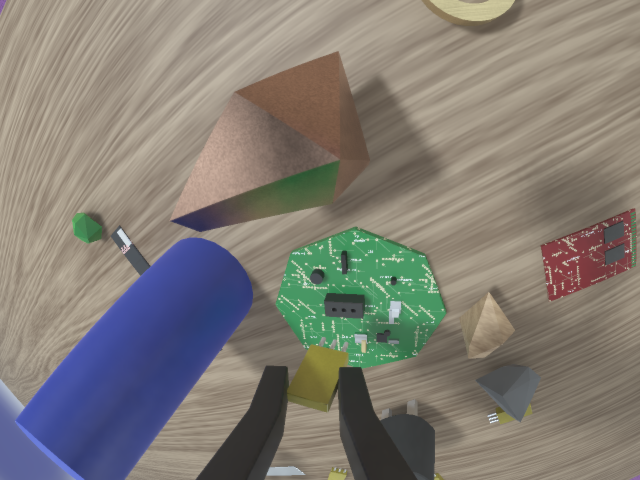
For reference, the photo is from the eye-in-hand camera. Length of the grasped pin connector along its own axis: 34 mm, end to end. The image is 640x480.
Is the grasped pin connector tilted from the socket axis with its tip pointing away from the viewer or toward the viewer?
toward
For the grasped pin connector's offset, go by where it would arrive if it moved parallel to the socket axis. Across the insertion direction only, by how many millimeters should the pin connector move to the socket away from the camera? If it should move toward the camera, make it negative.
+9.5 mm
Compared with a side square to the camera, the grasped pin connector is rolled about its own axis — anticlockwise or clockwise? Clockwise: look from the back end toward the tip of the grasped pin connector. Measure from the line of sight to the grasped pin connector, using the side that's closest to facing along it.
anticlockwise
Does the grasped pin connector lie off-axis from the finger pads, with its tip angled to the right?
yes
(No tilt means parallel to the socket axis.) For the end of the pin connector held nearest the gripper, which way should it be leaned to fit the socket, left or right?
right
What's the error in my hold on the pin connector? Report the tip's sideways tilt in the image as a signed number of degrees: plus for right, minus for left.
6°
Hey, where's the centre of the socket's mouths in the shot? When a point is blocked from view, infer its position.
(343, 310)
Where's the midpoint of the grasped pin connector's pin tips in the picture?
(335, 340)
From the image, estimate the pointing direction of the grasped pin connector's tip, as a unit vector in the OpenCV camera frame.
[0.34, -0.48, 0.81]
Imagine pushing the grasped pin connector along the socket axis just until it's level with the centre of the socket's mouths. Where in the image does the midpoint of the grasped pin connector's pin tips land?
(347, 296)
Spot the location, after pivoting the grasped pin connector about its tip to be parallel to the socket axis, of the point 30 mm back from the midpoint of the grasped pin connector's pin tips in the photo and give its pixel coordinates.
(319, 395)
